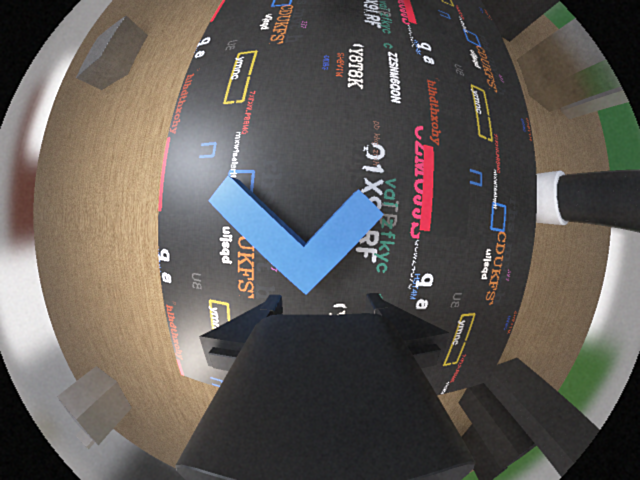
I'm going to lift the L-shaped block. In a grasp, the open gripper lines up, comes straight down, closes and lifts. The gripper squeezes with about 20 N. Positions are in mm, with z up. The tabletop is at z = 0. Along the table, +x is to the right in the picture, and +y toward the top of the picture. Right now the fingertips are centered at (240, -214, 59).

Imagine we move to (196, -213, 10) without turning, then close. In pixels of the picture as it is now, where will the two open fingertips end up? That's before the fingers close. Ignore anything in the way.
(248, 280) and (309, 281)

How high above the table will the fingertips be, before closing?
10 mm

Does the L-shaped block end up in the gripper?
No.
